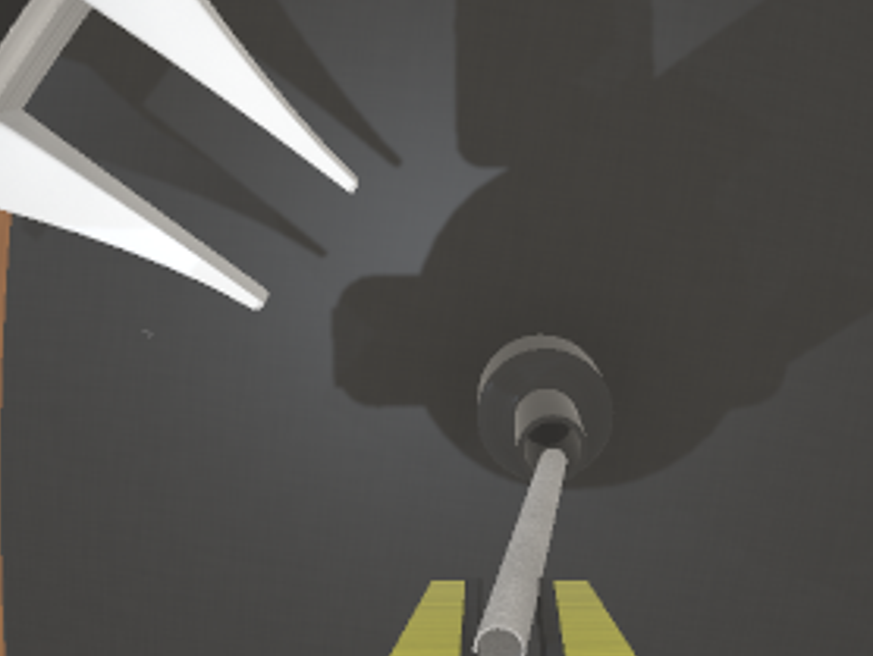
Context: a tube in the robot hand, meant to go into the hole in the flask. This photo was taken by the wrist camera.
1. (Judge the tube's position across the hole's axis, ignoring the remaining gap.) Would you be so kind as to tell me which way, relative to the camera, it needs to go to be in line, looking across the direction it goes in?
Toward the camera
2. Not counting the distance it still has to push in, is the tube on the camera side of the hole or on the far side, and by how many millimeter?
On the far side, 2.2 mm.
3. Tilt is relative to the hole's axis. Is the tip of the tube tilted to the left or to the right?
The tip is tilted to the right.
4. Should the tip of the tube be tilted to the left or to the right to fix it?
The tip should be tilted to the left.
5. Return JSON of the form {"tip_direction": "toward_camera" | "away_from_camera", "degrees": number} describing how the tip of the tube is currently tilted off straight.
{"tip_direction": "away_from_camera", "degrees": 6}
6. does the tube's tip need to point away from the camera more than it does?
no
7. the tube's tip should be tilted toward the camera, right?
yes
